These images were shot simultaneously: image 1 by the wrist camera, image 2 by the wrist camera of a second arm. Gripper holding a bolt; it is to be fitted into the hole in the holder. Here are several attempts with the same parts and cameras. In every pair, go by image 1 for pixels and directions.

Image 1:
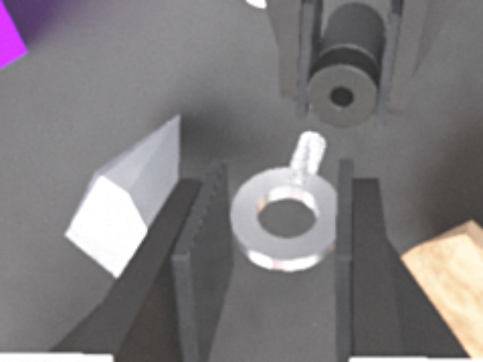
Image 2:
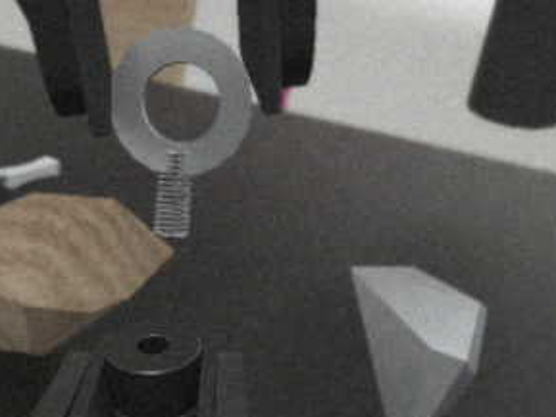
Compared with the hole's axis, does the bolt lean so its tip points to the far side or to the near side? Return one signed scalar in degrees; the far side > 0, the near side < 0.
-16
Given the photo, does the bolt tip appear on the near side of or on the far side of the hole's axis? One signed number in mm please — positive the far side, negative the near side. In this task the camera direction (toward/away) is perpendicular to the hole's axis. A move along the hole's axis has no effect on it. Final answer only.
-0.7
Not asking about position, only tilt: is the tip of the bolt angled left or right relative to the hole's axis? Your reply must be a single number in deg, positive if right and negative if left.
4
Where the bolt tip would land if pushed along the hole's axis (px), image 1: (325, 91)

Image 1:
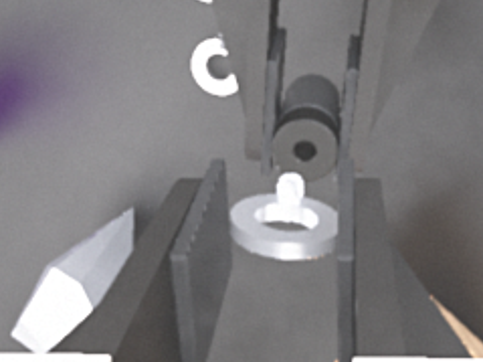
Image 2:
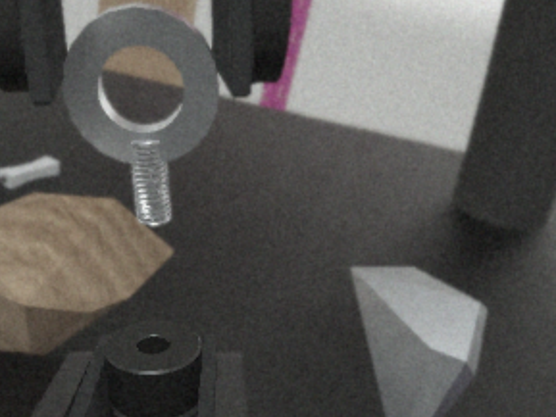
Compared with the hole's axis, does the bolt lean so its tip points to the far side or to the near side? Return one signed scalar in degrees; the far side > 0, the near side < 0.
4
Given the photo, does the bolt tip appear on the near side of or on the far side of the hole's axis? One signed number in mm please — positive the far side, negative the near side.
-2.5
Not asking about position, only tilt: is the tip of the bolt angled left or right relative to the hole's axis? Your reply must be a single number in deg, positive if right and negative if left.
-1
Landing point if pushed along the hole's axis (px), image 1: (298, 140)

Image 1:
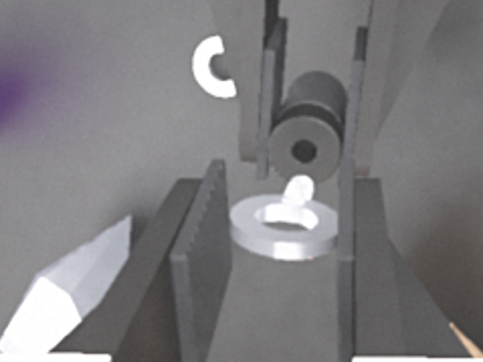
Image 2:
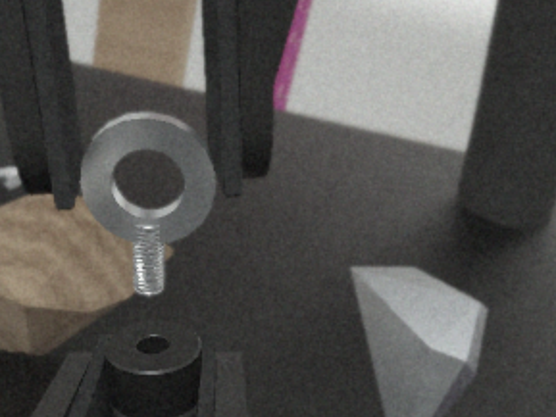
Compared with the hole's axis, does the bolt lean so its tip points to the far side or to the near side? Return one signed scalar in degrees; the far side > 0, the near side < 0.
3
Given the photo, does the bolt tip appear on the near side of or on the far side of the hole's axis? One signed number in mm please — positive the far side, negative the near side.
4.0
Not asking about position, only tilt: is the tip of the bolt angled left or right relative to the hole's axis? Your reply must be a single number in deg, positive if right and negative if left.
4
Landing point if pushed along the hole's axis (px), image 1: (305, 170)

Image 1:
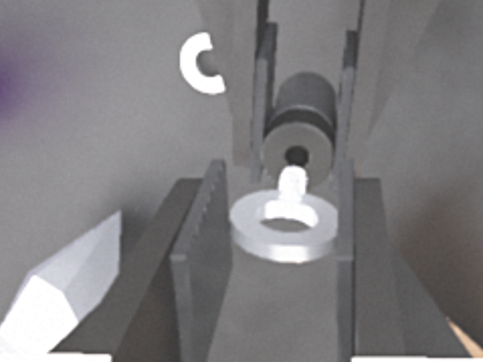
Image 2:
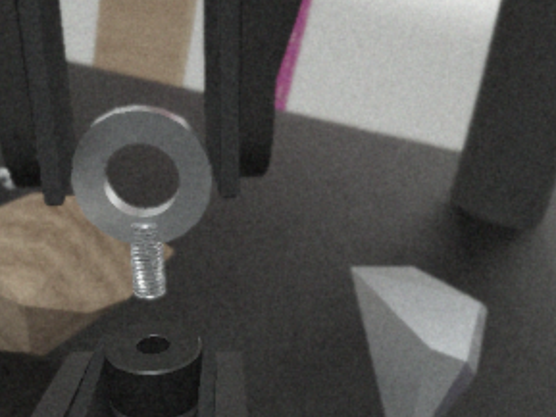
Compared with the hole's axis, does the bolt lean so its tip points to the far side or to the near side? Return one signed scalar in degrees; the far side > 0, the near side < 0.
0
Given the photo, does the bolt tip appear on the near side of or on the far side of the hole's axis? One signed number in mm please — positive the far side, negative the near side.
0.0
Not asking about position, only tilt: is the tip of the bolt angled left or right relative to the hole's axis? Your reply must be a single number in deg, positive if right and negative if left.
0
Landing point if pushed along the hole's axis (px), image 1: (297, 157)

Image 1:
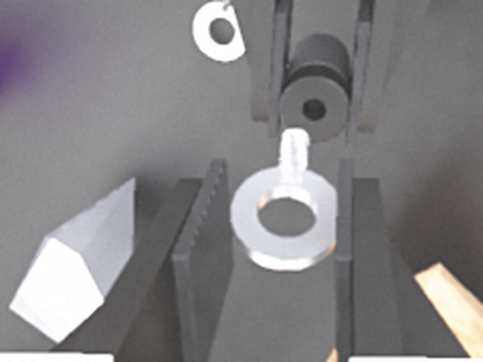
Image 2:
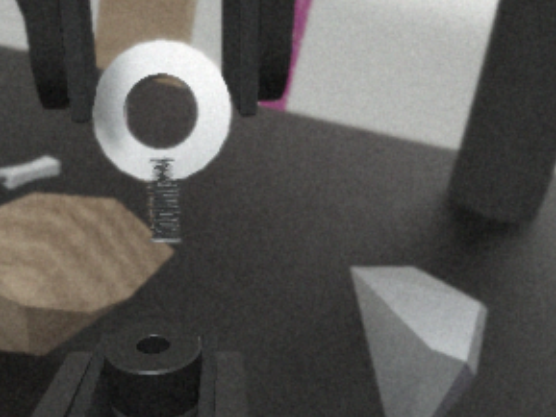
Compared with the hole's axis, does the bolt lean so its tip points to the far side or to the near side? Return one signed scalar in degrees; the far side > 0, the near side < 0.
-26
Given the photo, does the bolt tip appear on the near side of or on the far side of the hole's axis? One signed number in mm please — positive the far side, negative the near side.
-1.6
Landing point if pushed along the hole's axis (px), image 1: (301, 102)

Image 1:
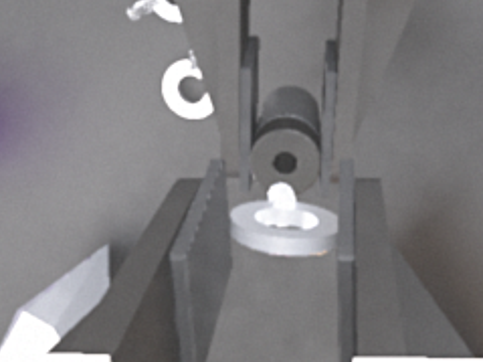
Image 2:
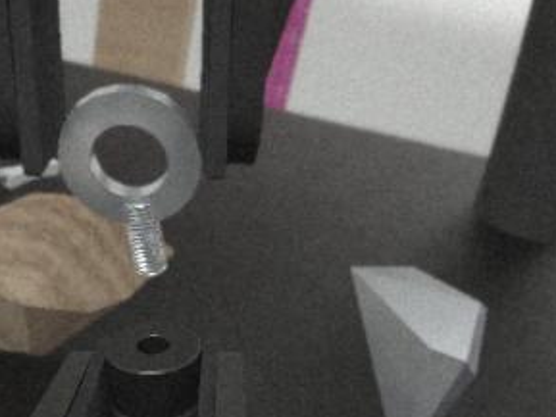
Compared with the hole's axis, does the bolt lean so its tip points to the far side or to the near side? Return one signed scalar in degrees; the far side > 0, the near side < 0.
7
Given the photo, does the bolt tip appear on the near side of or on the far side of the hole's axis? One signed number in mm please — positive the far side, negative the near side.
1.5
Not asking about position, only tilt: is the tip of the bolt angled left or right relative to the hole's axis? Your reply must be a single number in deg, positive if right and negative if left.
-5
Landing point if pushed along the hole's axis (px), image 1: (283, 170)
